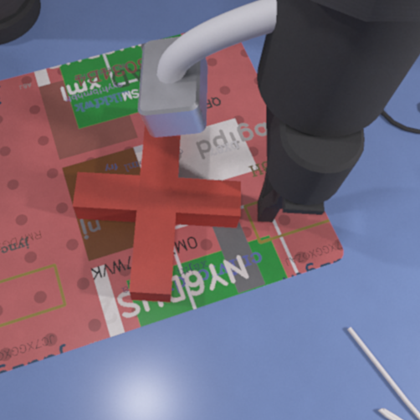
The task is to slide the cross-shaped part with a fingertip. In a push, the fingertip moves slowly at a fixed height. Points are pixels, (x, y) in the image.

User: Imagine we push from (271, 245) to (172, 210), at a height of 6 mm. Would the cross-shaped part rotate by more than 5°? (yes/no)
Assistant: yes
